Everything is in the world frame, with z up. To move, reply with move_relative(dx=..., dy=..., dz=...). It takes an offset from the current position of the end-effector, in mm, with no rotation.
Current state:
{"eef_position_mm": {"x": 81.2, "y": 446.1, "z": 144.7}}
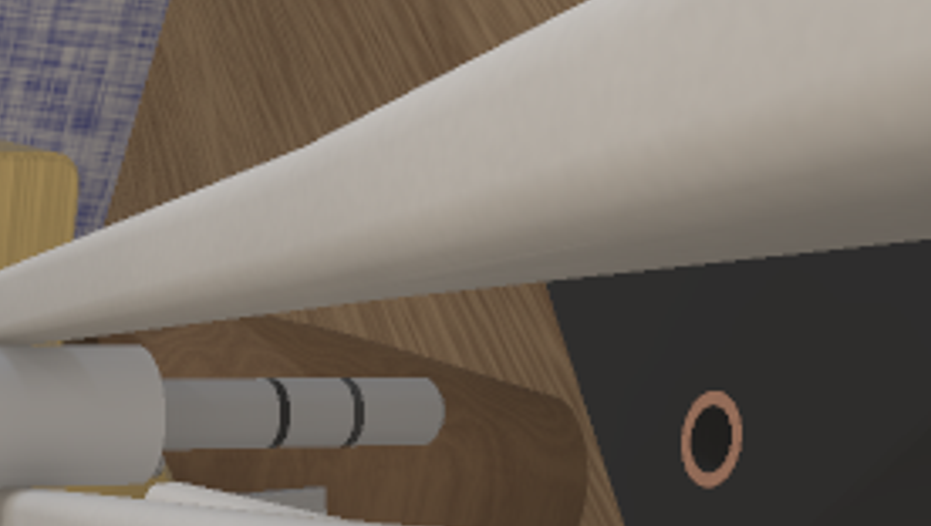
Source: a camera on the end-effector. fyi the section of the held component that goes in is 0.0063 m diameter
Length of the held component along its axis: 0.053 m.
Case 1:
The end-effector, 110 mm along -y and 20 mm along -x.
move_relative(dx=-20.0, dy=-110.0, dz=0.0)

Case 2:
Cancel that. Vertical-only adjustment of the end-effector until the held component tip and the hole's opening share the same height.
move_relative(dx=0.0, dy=0.0, dz=-28.8)
